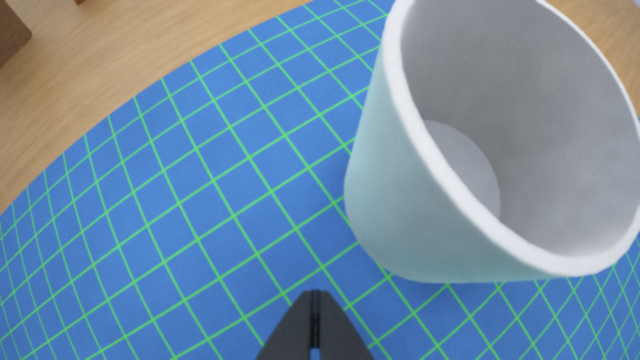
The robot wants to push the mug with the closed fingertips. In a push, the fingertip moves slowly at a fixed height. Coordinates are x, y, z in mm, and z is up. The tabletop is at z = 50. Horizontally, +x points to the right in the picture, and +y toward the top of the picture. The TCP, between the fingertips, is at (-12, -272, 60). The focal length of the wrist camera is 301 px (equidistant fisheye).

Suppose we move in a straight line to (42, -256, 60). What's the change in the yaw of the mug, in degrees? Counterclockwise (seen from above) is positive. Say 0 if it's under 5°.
18

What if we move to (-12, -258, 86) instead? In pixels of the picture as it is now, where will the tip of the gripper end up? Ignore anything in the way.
(315, 271)

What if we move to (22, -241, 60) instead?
(393, 231)

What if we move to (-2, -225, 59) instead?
(338, 197)

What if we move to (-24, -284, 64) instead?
(285, 335)

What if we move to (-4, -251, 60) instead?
(333, 256)
